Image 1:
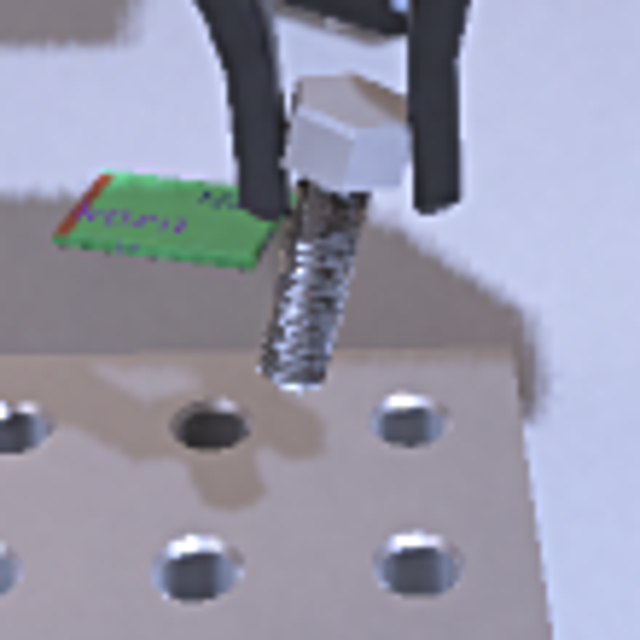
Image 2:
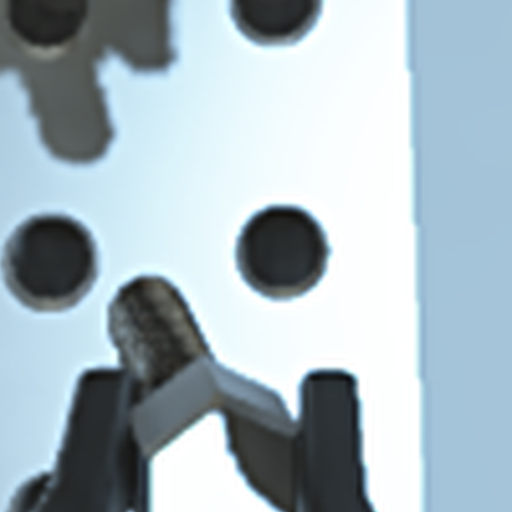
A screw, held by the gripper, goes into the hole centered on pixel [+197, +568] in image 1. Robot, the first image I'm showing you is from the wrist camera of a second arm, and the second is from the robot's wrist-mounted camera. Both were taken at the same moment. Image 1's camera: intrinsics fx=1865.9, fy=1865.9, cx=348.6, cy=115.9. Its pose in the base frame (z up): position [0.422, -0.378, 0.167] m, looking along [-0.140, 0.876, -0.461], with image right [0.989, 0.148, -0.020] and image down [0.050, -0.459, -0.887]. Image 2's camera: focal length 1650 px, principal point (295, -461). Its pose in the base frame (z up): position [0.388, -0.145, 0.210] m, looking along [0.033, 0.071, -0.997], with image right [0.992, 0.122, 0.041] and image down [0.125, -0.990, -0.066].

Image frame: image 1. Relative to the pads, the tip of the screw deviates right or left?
Left
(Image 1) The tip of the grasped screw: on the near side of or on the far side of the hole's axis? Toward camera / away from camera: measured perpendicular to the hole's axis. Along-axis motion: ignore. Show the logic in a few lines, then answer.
Image 1: tip at (291, 371), hole at (197, 568)
Image 2: tip at (145, 313), hole at (50, 262)
Let g be the gap along the axis, d the offset away from image 1's camera, and s the offset to the right in image 1
s ≈ 12.1 mm
In image 1 it looks 20.4 mm out along the axis: 0.76 g + 0.65 d - 0.02 s = 20.4
In image 2 it looks 2.1 mm out along the axis: 0.35 g - 0.87 d - 0.36 s = 2.1
Solving: g = 24.9 mm, d = 2.6 mm
=> Far side
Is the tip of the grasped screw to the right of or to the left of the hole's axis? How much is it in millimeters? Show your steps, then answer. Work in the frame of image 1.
Tip at (291, 371), hole at (197, 568)
Gap along the axis ≈ 24.9 mm
Pushed straight in, it lands at (299, 546)
Its miss has a component of 103.3 px right
Scale that way ≈ 8.57 px/mm
Offset = 103.3 / 8.57 = 12.1 mm
=> Right, 12.1 mm
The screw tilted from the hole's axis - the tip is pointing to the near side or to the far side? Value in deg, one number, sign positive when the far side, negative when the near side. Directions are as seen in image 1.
+1
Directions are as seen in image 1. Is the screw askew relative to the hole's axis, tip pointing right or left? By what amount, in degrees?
Left, 13°
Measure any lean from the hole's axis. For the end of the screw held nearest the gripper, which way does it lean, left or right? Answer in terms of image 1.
right
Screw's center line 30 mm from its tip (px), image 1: (345, 140)
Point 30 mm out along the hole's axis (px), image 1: (181, 355)
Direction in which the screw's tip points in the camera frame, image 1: [-0.20, 0.87, 0.46]
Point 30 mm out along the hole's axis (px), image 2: (16, 382)
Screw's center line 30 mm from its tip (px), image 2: (211, 461)
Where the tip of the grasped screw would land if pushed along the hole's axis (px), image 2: (156, 223)
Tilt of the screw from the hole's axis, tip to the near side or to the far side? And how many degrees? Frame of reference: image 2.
Far side, 3°
